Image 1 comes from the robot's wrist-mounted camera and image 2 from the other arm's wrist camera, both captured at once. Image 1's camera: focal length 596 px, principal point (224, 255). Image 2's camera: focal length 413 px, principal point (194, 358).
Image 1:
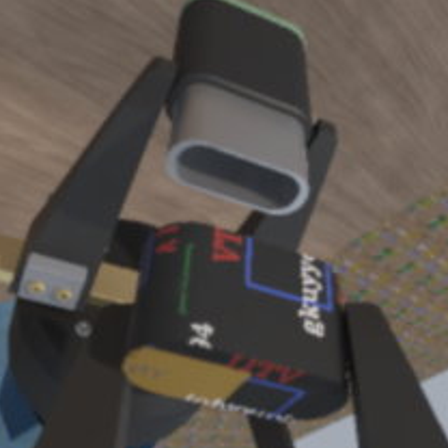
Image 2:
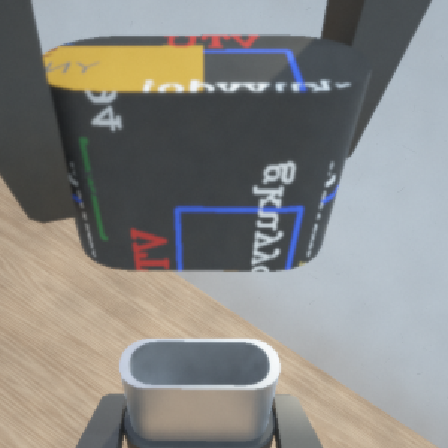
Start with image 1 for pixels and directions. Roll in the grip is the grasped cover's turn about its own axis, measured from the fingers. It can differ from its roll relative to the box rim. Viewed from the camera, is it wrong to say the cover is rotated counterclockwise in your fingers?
Yes

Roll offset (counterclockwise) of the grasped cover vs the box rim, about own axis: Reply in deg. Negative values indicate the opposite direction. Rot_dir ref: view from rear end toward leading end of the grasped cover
0

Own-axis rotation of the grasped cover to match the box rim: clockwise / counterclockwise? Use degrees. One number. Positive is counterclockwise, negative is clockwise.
0

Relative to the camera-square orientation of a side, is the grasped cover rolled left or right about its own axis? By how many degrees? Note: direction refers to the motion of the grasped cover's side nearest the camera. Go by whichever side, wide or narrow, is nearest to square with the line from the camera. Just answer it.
Right, 23°

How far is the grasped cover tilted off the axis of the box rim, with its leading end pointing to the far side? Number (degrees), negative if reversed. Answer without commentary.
-2

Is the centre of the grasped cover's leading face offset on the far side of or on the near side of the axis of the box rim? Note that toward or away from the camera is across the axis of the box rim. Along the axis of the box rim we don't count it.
Near side

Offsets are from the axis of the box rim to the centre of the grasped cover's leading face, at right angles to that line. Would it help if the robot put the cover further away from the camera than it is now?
Yes
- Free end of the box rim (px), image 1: (238, 179)
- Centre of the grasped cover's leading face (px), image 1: (243, 269)
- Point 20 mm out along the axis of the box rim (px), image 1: (236, 248)
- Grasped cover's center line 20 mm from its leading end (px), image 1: (239, 366)
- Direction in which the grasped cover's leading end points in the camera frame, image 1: [0.05, -0.79, 0.62]
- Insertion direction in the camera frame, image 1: [0.03, -0.76, 0.65]
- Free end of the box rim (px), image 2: (199, 362)
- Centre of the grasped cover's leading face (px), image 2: (200, 234)
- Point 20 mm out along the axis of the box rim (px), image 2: (199, 285)
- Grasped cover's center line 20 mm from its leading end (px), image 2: (201, 93)
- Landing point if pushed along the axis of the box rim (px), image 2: (200, 350)
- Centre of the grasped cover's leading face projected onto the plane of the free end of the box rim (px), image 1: (244, 169)

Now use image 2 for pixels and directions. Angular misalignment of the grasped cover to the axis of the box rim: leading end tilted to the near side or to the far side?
Far side

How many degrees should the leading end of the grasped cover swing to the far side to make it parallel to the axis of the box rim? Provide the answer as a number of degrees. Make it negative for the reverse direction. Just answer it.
-3
